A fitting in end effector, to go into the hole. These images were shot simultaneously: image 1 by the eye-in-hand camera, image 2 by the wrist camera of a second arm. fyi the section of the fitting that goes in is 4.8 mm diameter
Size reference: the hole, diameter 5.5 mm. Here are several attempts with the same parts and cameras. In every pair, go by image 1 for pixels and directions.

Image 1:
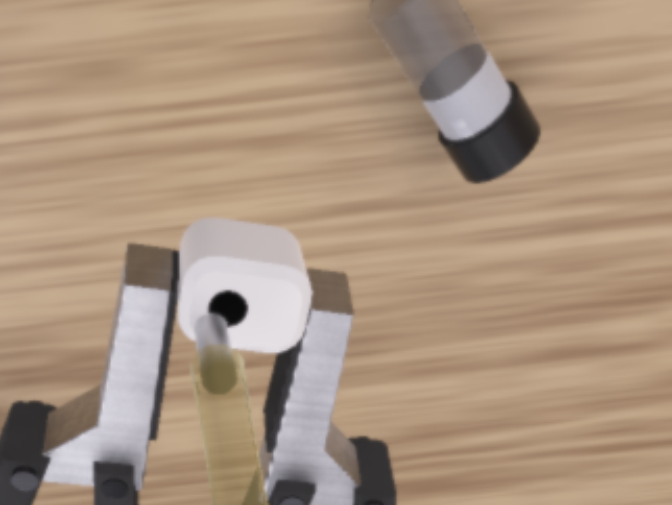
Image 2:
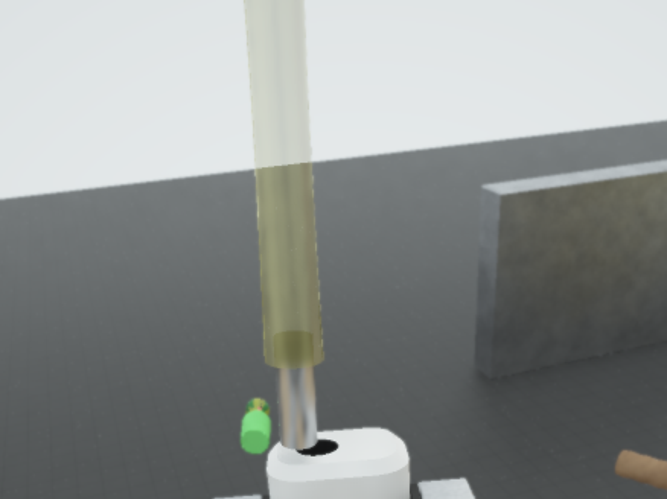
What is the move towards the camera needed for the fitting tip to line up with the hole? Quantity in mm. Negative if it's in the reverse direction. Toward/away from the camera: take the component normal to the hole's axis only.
1.8
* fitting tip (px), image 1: (210, 327)
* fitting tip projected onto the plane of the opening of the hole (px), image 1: (210, 321)
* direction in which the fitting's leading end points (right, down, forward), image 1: [-0.14, -0.63, 0.77]

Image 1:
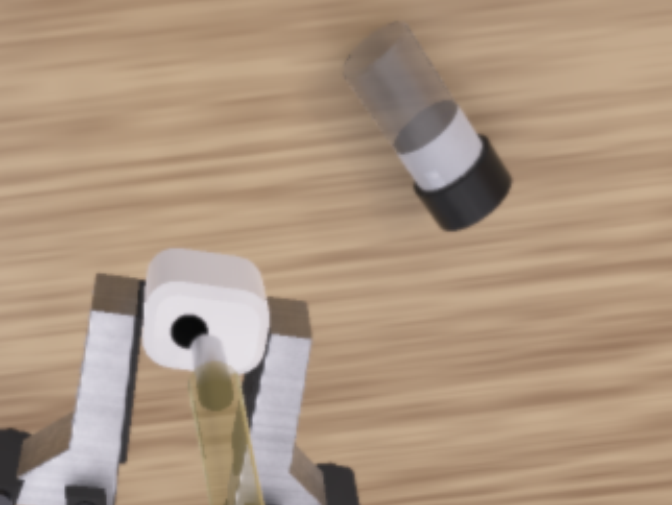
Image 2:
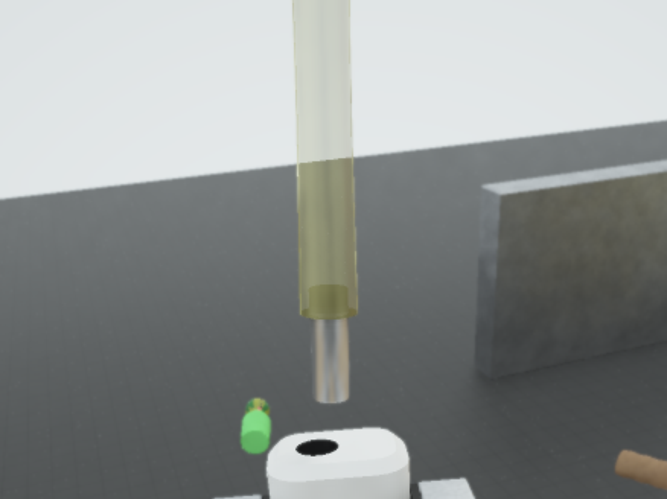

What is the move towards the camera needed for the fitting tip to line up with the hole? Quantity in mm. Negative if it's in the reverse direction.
-0.2
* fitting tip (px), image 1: (207, 348)
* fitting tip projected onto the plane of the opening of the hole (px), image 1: (205, 330)
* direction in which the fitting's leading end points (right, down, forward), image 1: [-0.15, -0.58, 0.80]

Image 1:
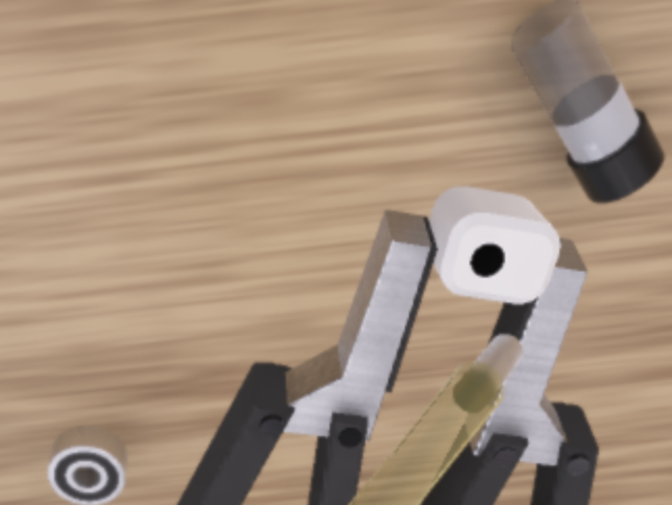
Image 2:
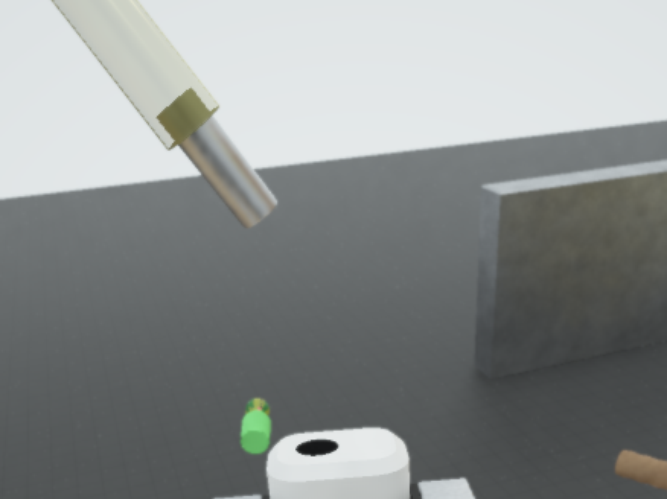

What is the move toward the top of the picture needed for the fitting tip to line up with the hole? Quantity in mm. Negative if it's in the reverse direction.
1.8
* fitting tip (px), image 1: (507, 349)
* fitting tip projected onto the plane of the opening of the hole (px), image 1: (460, 271)
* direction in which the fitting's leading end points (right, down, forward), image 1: [0.49, -0.54, 0.68]

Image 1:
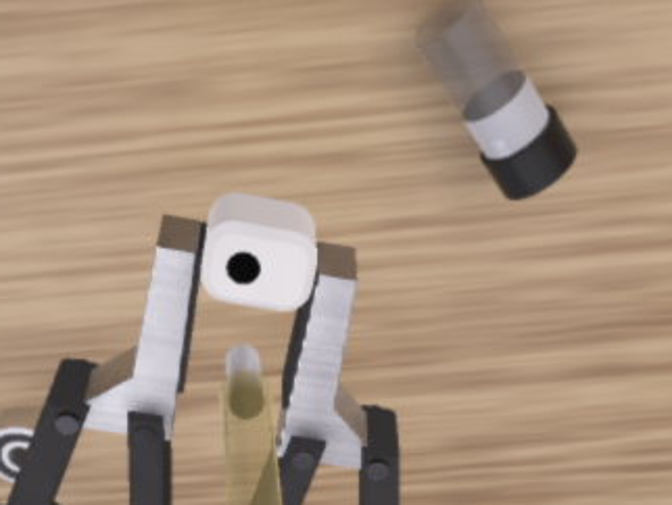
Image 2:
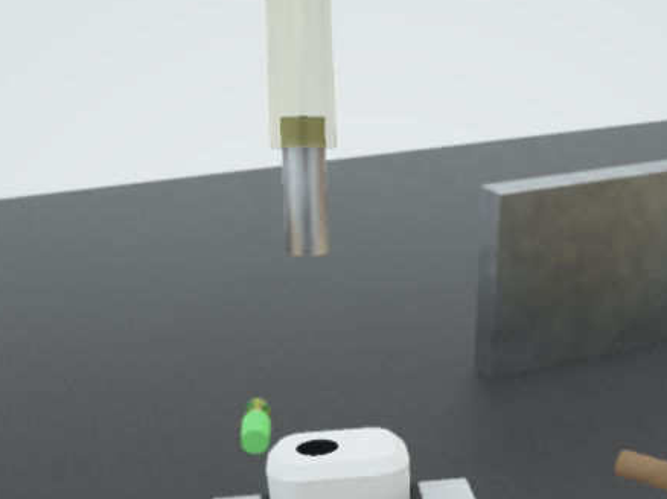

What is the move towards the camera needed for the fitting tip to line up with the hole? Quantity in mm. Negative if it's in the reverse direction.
3.8
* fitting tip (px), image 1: (242, 359)
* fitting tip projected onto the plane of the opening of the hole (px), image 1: (245, 290)
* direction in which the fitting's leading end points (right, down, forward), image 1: [-0.07, -0.55, 0.83]

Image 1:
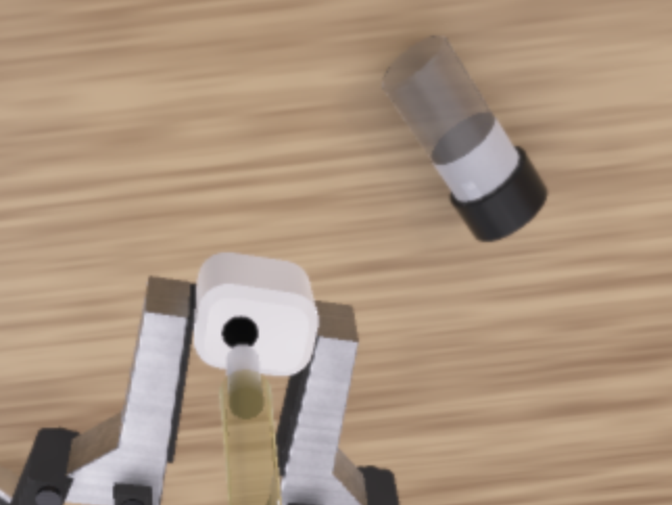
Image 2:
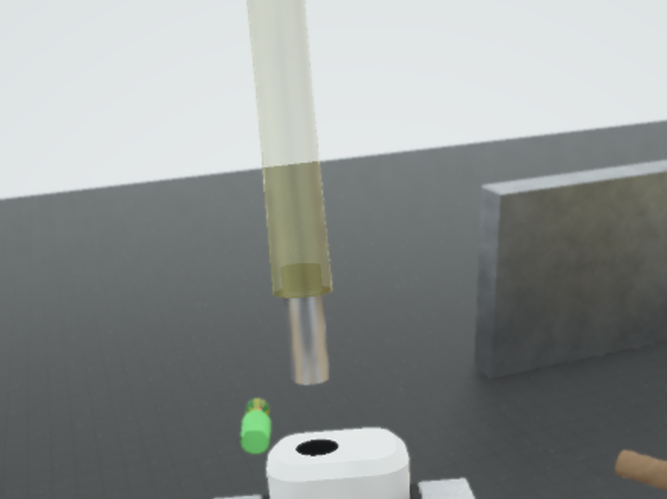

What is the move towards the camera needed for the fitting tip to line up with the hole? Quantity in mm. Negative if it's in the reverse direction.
0.0
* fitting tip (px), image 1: (242, 359)
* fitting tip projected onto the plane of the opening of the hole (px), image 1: (240, 333)
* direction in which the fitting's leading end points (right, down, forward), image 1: [-0.07, -0.55, 0.83]

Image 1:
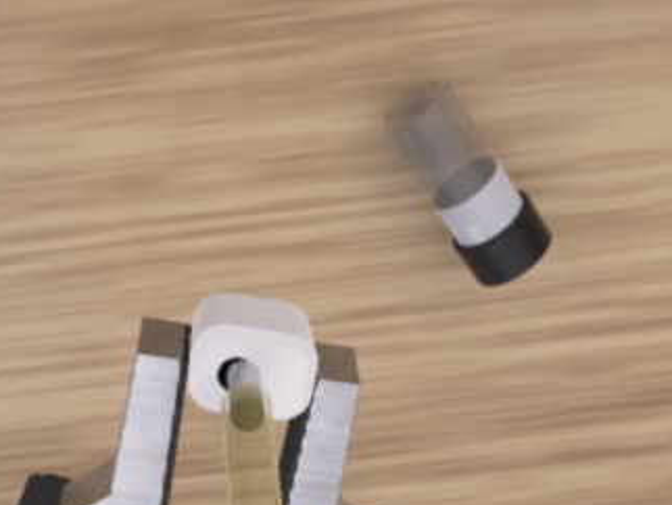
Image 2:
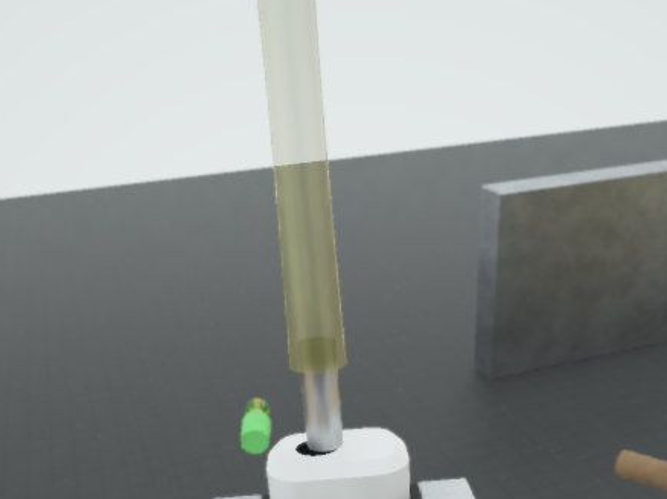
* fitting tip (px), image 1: (243, 375)
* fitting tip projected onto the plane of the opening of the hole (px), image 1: (243, 375)
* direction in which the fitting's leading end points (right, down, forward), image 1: [-0.07, -0.51, 0.86]
